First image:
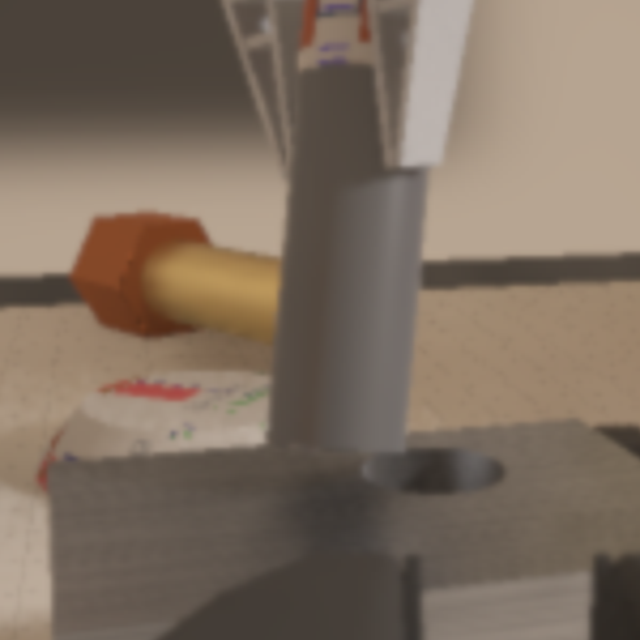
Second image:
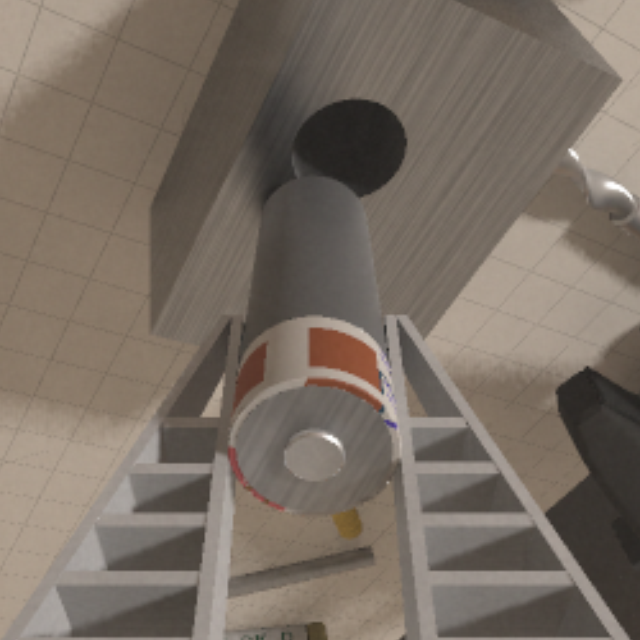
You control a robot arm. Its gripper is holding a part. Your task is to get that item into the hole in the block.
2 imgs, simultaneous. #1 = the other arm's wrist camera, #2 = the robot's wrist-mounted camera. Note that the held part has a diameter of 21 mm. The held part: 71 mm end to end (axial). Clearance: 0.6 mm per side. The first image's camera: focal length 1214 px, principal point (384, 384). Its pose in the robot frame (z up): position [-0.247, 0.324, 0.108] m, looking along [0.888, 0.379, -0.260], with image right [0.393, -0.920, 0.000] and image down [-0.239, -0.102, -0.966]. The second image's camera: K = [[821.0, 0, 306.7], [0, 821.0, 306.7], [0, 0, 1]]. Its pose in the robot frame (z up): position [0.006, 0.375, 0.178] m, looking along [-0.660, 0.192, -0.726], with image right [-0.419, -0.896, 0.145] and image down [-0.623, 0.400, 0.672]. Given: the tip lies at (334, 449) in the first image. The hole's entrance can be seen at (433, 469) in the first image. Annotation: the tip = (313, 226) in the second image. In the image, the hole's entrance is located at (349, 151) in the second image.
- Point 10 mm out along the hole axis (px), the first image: (434, 406)
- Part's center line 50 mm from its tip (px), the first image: (364, 117)
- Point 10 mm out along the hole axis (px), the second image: (359, 181)
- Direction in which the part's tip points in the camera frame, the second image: [0.01, -0.47, 0.88]
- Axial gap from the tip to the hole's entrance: 4.4 mm
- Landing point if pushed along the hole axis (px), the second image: (310, 213)
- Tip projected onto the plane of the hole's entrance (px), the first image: (335, 477)

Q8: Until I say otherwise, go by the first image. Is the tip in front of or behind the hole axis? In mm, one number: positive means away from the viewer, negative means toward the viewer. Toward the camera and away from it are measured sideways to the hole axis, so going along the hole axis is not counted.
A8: -3.5

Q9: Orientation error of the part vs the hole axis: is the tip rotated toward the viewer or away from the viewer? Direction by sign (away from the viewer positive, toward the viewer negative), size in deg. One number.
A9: -16

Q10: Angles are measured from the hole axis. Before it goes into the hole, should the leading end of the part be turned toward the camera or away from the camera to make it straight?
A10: away

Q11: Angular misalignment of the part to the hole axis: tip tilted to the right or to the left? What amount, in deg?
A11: Left, 5°

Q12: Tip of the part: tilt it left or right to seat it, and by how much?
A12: Right by 5°

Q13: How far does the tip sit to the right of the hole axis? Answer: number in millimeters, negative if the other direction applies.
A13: -15.0

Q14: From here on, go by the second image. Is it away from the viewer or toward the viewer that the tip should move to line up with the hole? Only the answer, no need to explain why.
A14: Toward

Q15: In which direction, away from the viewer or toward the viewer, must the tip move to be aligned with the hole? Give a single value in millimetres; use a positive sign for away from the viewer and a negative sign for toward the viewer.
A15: -11.2

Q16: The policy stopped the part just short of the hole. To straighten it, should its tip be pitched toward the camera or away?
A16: Its tip should be pitched toward the camera.
